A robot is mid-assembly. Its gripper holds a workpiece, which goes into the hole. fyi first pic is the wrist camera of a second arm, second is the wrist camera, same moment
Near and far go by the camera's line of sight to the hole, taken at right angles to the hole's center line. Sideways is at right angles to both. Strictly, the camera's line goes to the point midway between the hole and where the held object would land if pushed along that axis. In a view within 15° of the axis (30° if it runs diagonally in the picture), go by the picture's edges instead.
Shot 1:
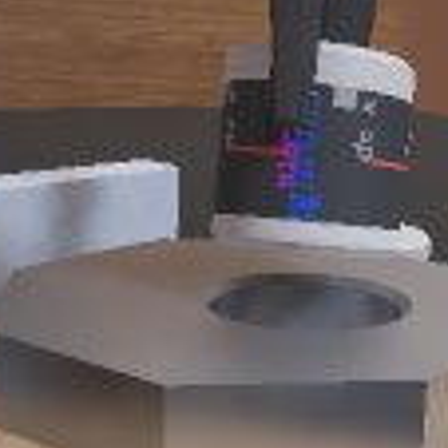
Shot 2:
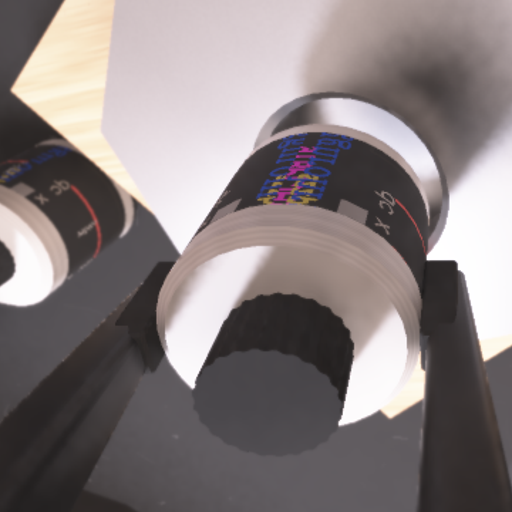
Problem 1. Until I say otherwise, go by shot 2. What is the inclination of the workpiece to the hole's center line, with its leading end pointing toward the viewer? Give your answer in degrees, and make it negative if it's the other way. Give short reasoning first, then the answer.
Leading end at (333, 210)
50 mm back along its center line: (274, 385)
If it were straight, that would be at (201, 380)
The difference has a component of 30.1 px toward the viewer
At about 4.66 px/mm, that's 30.1 / 4.66 = 6.5 mm
Its back end leans asin(6.5 / 50) = 7° that way, so its leading end points away from the viewer
Answer: -7
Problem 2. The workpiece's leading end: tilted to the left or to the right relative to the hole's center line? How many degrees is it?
Left, 10°
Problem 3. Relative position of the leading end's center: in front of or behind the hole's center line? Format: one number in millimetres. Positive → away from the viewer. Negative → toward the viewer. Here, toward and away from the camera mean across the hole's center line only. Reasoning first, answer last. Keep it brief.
Shot 2: leading end at (333, 210), hole at (348, 191)
Shot 1: leading end at (305, 250), hole at (307, 299)
Let g be the gap along the axis, d the offset away from shot 2's camera, and s the offset to the right in shot 2
s ≈ -0.1 mm
In shot 2 it looks 5.0 mm out along the axis: 0.57 g + 0.82 d = 5.0
In shot 1 it looks 10.5 mm out along the axis: 0.96 g - 0.21 d + 0.17 s = 10.5
Solving: g = 10.7 mm, d = -1.3 mm
Answer: -1.3
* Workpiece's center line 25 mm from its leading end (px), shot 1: (315, 134)
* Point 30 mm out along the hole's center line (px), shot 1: (313, 162)
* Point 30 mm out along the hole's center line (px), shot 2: (290, 266)
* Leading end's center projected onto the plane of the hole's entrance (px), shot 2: (350, 187)
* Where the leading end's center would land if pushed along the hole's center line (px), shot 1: (303, 298)
